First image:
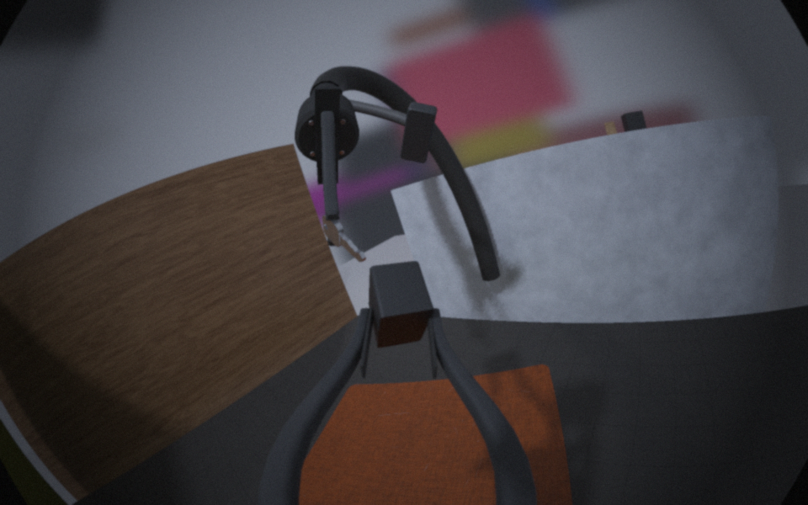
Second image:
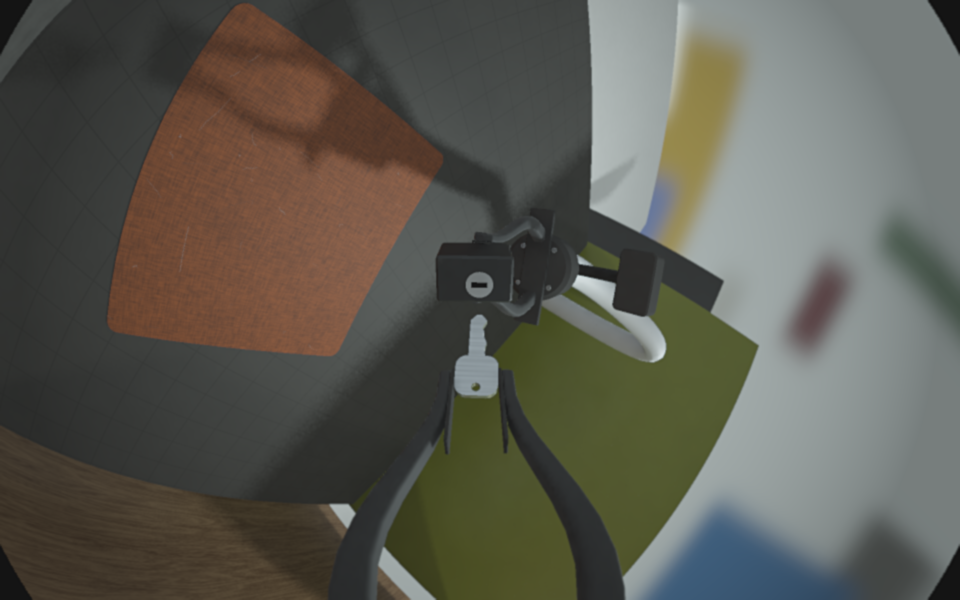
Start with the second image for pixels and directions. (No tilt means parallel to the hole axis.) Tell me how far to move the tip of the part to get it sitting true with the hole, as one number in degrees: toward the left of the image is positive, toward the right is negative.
3°
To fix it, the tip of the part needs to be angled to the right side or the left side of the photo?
It needs to be angled to the left side.
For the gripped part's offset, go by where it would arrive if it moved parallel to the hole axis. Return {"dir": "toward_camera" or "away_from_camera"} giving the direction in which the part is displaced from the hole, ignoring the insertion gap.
{"dir": "away_from_camera"}
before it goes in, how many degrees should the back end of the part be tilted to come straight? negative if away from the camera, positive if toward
+31°
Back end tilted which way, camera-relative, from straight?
Away from the camera.
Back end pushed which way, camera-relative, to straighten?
Toward the camera.
